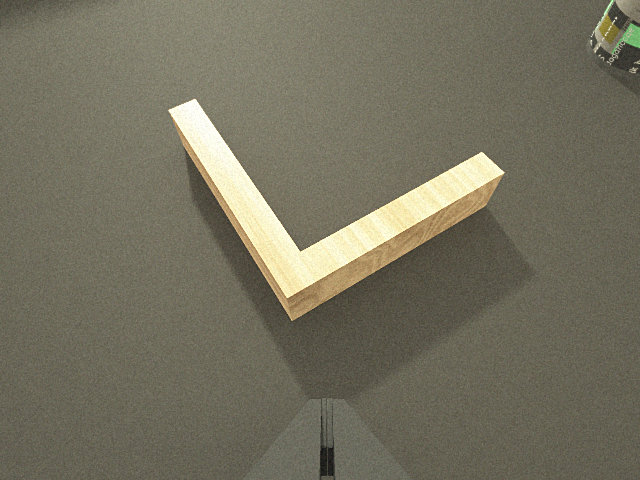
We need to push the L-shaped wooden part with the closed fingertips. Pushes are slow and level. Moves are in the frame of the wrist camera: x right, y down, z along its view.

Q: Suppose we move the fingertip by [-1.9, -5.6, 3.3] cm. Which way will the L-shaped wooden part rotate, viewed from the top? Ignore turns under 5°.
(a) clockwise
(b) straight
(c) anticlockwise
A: a

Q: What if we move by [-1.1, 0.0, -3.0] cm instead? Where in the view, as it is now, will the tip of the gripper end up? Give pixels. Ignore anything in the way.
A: [293, 448]
